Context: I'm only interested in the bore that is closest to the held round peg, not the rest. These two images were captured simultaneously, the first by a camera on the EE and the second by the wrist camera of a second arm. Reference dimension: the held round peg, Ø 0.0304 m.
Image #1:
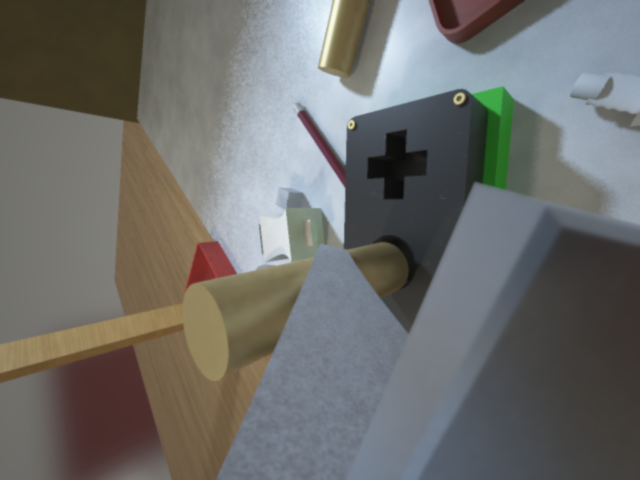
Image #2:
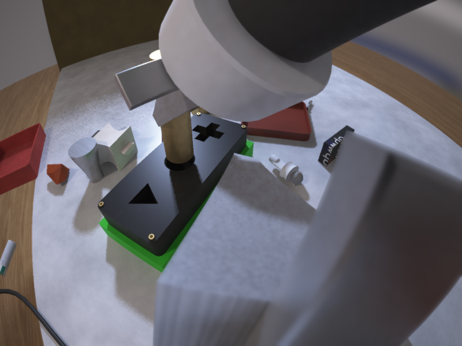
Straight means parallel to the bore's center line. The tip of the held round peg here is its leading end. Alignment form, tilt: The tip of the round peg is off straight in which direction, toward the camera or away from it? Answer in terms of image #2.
The tip is off straight by 3° away from the camera.
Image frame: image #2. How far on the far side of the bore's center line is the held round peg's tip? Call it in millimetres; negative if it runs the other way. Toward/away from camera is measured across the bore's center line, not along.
-2.7
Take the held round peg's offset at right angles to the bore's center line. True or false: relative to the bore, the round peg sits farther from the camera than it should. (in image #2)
False
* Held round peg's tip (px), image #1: [384, 267]
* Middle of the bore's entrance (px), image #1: [390, 262]
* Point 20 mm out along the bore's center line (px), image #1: [372, 267]
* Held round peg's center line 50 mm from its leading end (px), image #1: [331, 286]
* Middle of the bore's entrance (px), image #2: [179, 159]
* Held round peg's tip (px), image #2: [179, 153]
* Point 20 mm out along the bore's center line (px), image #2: [177, 145]
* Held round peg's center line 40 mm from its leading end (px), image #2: [175, 123]
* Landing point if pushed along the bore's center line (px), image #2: [181, 161]
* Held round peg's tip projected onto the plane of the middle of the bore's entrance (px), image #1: [394, 264]
